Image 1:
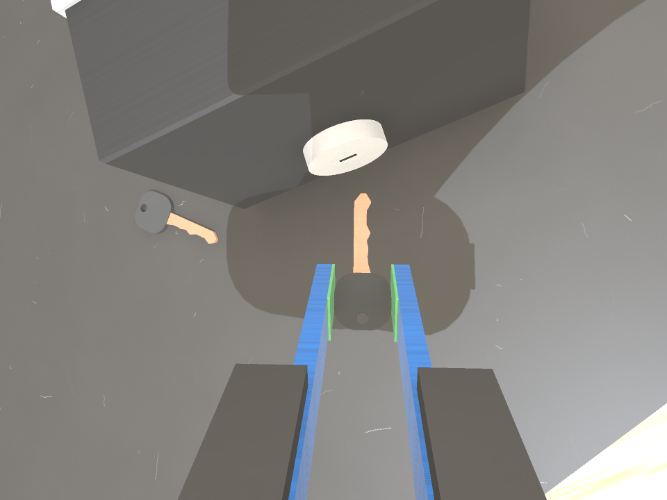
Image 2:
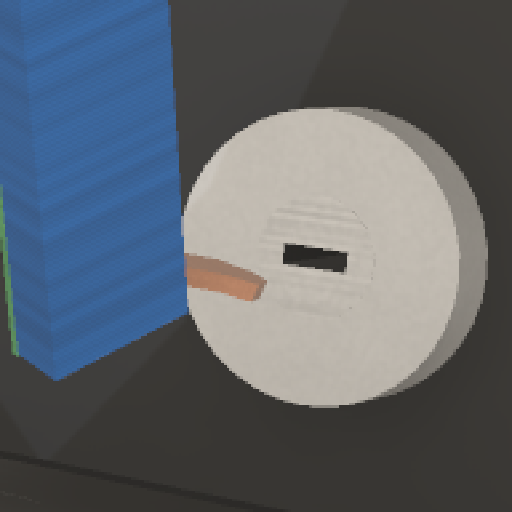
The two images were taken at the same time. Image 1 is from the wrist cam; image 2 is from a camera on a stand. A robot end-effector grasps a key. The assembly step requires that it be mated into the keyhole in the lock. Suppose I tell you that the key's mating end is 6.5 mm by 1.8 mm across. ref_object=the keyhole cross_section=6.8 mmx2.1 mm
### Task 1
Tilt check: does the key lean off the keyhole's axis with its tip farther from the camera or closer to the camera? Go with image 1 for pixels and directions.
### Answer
Farther
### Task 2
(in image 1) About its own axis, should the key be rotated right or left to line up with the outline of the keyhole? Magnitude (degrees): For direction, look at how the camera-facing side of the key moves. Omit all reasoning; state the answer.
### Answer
Left, 17°
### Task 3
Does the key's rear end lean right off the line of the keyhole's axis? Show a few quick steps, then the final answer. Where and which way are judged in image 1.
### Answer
Tip at [363, 194]
30 mm back along its center line: [362, 277]
If it were straight, that would be at [389, 274]
The difference has a component of 26.2 px left
At about 2.91 px/mm, that's 26.2 / 2.91 = 9.0 mm
Its rear end leans asin(9.0 / 30) = 17° that way, so its tip points right
Answer: No
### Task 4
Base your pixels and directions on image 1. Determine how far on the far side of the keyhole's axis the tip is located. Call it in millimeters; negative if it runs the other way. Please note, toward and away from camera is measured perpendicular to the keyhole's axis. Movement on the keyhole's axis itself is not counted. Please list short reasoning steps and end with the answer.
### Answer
Image 1: tip at [363, 194], keyhole at [348, 157]
Image 2: tip at [256, 285], keyhole at [314, 258]
Let g be the gap along the axis, d the offset away from image 1's camera, and s the offset to the right in image 1
s ≈ 1.1 mm
In image 1 it looks 13.9 mm out along the axis: 0.94 g + 0.34 d = 13.9
In image 2 it looks 1.7 mm across the axis (down is positive): 0.88 d + 0.47 s = 1.7
Solving: g = 14.3 mm, d = 1.3 mm
Answer: +1.3
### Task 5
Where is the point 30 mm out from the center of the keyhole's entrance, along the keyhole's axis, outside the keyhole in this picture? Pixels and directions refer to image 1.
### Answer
[373, 235]
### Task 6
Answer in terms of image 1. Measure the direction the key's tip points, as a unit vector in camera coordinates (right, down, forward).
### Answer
[0.02, -0.97, 0.23]
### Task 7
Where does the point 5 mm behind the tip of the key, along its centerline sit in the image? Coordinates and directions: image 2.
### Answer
[221, 279]
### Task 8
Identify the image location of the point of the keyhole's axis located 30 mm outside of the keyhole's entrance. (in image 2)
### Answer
[173, 280]
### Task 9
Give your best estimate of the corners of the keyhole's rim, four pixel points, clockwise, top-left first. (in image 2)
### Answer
[284, 242], [347, 252], [345, 273], [282, 263]
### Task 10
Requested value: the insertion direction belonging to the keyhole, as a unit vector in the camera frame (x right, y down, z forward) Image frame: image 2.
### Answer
[0.63, -0.05, 0.77]
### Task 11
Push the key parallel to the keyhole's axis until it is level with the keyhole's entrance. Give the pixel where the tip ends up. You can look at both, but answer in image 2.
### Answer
[321, 274]
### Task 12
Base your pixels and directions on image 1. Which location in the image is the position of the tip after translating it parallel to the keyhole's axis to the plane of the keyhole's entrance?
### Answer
[351, 158]
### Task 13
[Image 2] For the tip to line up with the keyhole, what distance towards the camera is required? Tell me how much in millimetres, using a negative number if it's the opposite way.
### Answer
-0.4
